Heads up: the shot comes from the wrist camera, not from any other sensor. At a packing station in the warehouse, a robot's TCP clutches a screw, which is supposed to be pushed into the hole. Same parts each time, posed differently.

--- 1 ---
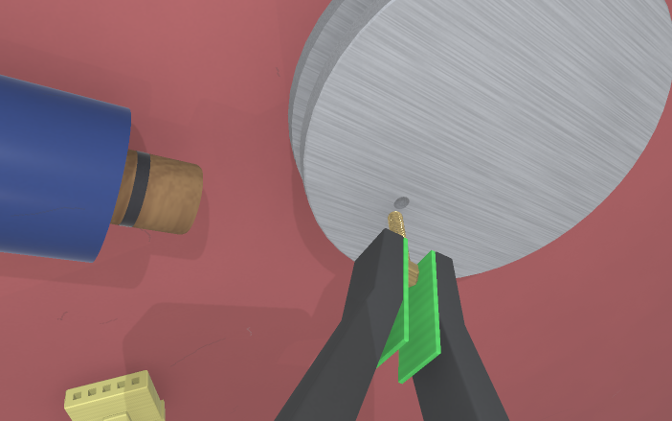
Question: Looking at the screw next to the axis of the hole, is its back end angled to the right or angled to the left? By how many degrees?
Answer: 10° left
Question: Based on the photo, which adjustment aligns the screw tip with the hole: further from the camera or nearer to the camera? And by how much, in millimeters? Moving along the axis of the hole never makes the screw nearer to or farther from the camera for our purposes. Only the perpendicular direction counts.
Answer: 2 mm nearer
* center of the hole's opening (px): [401, 203]
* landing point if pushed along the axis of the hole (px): [393, 213]
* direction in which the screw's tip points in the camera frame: [-0.10, -0.52, 0.85]

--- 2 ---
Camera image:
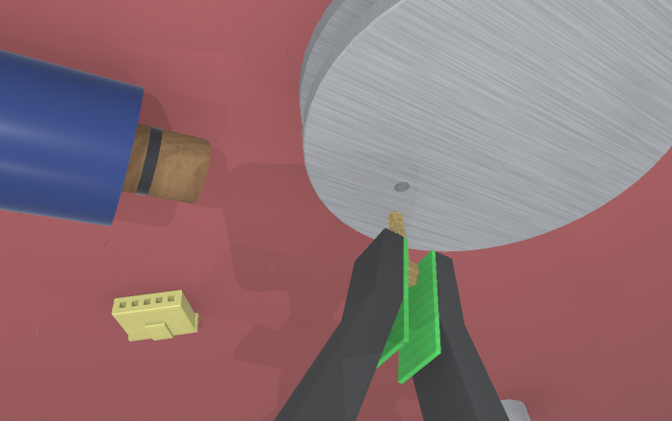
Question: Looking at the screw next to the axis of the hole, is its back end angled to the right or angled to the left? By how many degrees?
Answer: 1° left
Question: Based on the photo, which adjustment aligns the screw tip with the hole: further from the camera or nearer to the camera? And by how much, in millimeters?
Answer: 1 mm nearer
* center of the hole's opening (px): [402, 187]
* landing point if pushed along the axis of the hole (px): [390, 191]
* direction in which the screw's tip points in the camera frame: [-0.10, -0.52, 0.85]

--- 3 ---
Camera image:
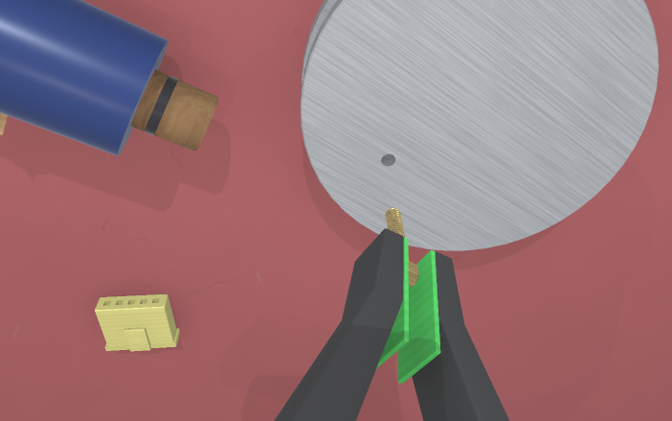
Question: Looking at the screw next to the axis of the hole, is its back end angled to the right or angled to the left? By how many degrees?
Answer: 0°
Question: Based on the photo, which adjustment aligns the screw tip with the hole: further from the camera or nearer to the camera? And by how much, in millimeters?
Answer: 1 mm nearer
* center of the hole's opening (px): [388, 160]
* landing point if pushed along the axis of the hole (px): [384, 164]
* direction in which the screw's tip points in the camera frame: [-0.12, -0.57, 0.81]
